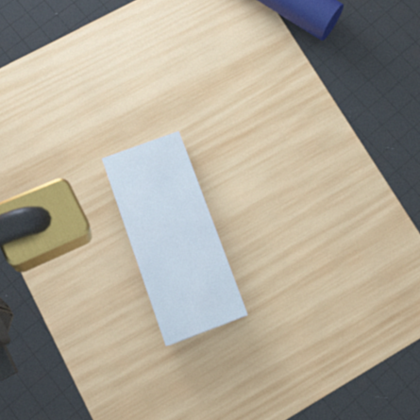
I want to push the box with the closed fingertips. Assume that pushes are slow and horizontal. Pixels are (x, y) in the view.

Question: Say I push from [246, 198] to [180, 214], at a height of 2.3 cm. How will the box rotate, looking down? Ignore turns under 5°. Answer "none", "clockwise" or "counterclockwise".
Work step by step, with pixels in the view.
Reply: In the view, it goes mostly left.
The center of mass is at [174, 236].
The push's line passes above the center of mass.
Pushing left, above the center of mass, turns it counterclockwise.
Answer: counterclockwise
